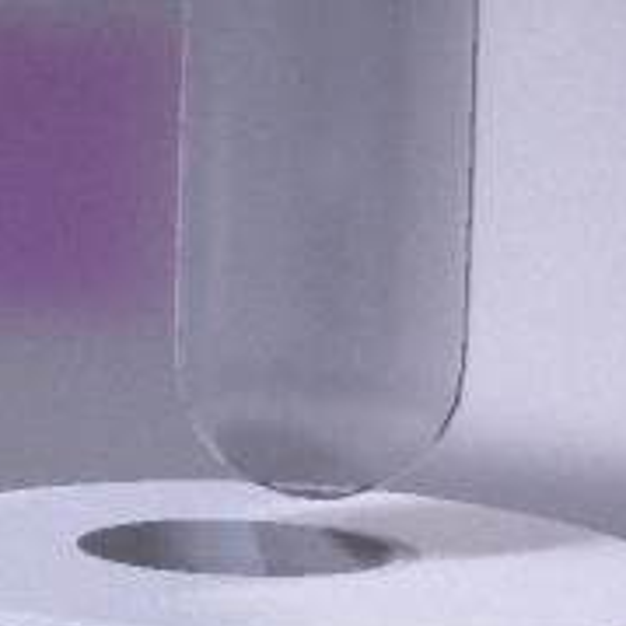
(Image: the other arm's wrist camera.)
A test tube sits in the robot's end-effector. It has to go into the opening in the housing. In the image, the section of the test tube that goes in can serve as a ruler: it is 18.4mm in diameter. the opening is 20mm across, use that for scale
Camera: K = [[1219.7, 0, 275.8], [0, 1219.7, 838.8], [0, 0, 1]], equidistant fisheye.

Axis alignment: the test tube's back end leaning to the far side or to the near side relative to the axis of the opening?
far side

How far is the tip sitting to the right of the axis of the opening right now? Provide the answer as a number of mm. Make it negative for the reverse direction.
+4.9

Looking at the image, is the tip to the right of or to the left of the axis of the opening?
right

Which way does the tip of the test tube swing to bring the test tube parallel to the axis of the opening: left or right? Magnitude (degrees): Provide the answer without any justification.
1° left

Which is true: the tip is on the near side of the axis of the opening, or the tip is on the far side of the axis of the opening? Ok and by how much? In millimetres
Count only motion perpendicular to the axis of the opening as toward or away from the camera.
2.4 mm to the far side

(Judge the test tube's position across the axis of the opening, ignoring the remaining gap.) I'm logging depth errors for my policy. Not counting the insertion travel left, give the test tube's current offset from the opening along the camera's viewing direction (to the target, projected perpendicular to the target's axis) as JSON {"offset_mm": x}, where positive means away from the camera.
{"offset_mm": 2.4}

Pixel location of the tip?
[316, 496]

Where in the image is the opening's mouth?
[236, 544]

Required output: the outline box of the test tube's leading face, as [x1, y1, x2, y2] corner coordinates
[288, 493, 344, 499]

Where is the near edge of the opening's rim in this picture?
[229, 575]

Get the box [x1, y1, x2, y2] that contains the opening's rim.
[76, 519, 396, 576]

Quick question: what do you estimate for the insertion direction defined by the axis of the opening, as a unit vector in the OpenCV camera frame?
[-0.05, 0.91, 0.40]

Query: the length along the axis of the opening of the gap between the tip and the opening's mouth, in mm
2.9

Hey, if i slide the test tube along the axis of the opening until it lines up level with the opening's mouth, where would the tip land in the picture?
[313, 541]
